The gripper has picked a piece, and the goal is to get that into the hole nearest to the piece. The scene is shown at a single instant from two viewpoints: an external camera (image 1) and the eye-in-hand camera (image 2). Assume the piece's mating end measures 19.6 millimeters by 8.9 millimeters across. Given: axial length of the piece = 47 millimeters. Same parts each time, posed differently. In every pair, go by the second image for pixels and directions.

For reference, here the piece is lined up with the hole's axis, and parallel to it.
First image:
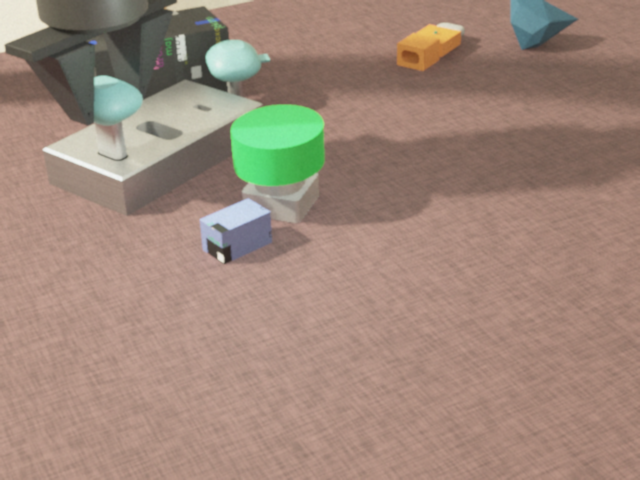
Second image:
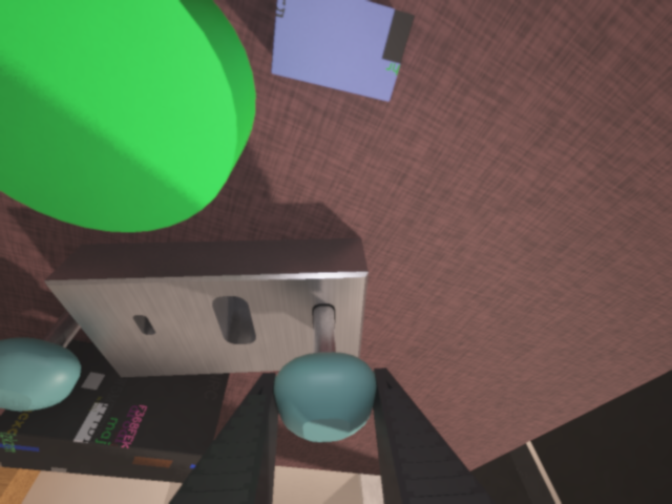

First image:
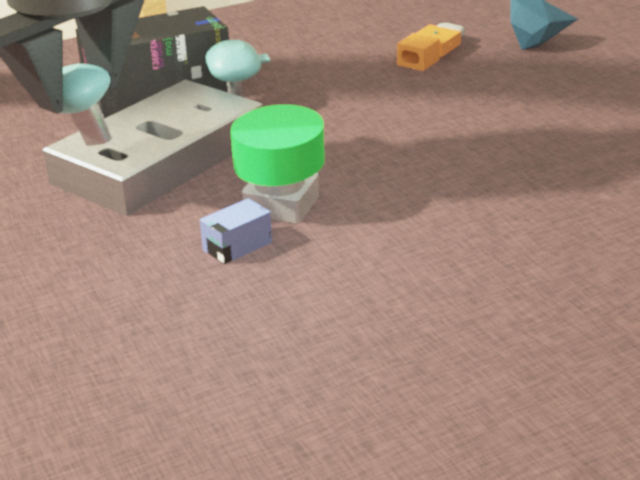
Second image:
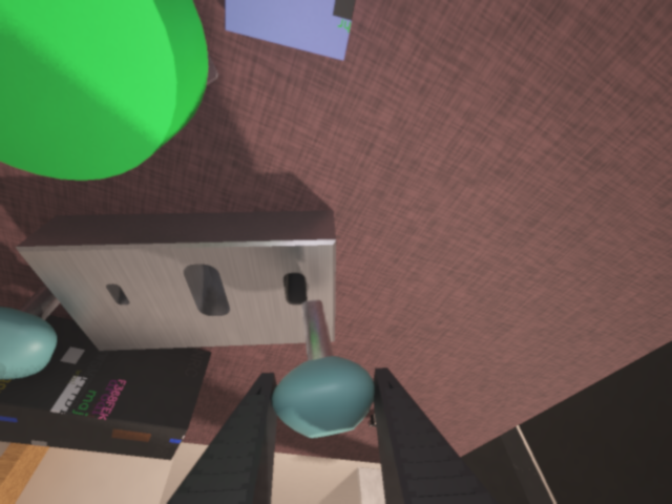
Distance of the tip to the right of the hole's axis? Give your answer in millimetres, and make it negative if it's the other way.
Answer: 8.7
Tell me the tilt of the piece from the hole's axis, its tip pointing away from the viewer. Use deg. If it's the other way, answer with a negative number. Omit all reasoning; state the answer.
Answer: -16.6
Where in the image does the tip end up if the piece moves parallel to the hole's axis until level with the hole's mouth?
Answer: [314, 289]
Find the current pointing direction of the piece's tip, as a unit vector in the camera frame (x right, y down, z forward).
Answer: [-0.17, -0.81, 0.56]

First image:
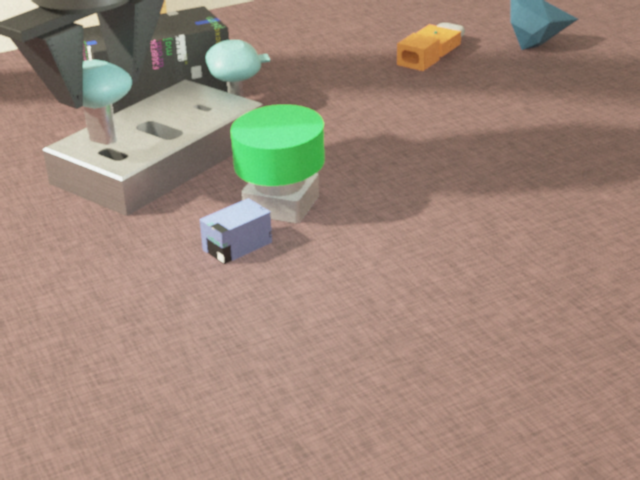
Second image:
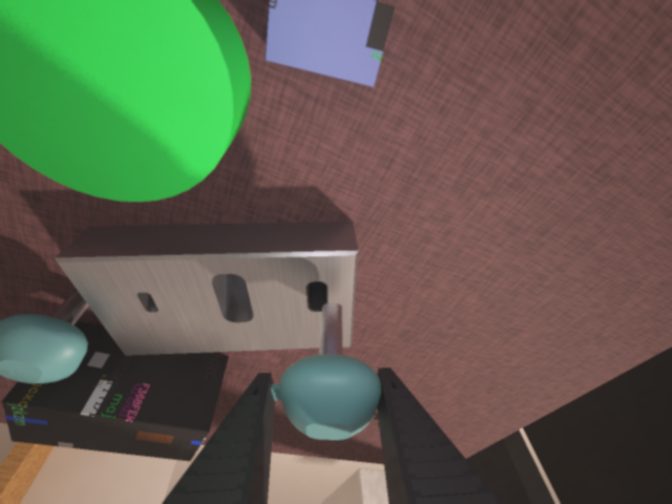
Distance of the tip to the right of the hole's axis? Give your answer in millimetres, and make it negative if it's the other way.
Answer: 6.9
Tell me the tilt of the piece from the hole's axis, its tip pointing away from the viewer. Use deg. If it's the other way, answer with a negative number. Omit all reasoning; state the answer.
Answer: -5.9
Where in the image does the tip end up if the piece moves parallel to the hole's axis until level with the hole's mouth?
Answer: [331, 295]
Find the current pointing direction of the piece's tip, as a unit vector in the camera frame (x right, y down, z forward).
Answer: [0.02, -0.69, 0.72]

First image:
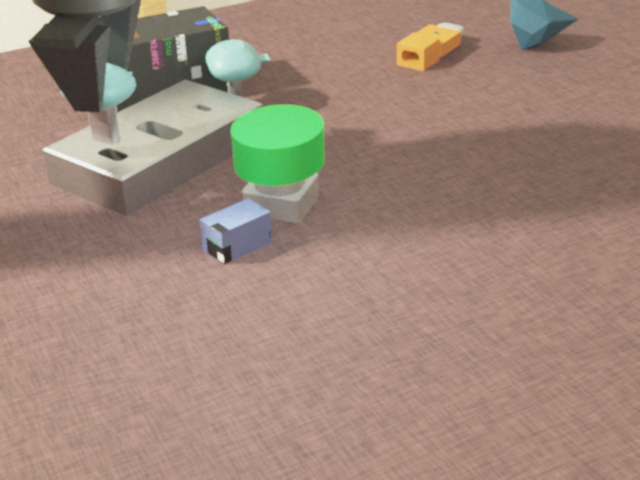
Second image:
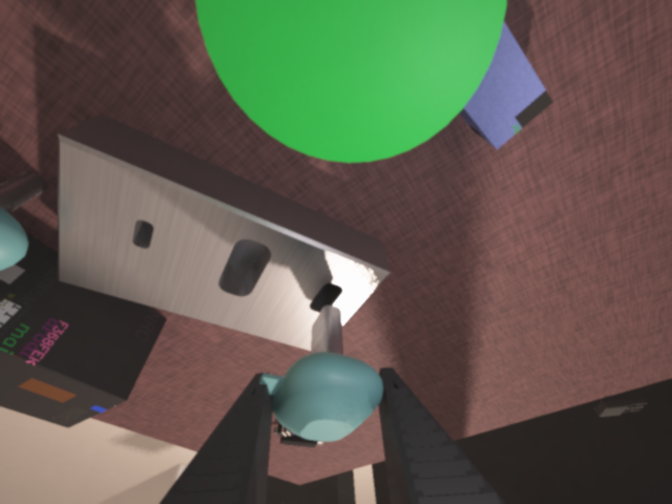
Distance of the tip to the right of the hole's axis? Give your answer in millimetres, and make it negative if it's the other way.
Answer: 0.0
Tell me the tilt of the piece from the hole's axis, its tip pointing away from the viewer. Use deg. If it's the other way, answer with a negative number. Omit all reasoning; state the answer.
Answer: -1.2
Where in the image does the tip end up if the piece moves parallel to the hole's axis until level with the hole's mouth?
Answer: [325, 302]
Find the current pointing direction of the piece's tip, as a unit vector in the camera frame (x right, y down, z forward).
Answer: [-0.02, -0.64, 0.77]

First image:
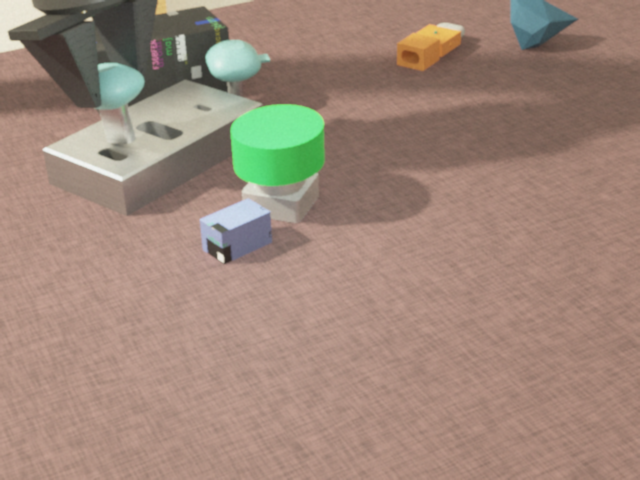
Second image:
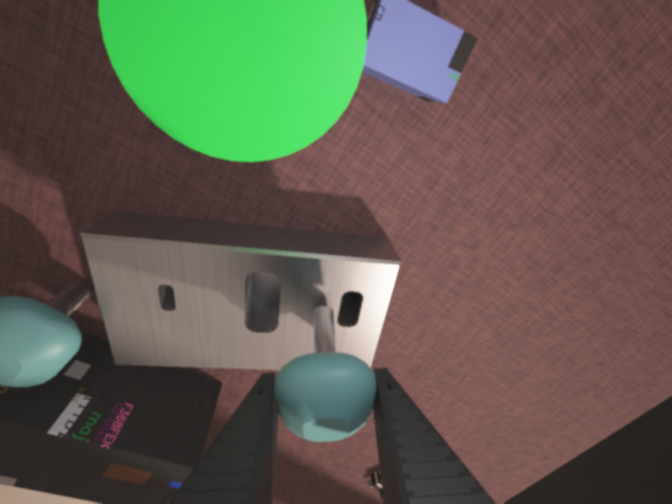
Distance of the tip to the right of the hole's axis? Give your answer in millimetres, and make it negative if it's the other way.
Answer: -12.6
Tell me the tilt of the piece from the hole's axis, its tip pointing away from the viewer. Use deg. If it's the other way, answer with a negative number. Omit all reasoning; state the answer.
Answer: -9.8
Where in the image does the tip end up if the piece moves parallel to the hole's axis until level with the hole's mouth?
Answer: [323, 315]
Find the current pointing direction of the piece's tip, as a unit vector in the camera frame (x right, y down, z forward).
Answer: [-0.05, -0.62, 0.79]

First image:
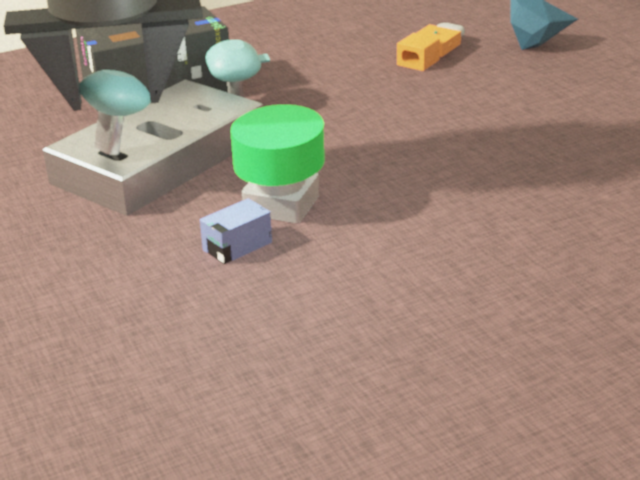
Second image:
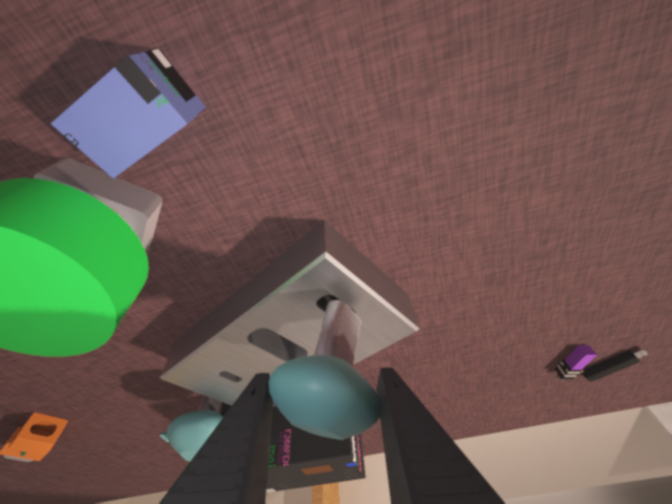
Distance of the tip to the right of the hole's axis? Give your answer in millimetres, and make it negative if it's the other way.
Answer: 3.8
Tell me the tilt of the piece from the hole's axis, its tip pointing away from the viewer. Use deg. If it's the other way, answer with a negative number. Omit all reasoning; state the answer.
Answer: -12.9
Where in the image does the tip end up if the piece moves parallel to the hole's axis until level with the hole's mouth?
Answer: [344, 302]
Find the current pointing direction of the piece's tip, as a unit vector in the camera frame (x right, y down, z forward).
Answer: [0.22, -0.77, 0.60]
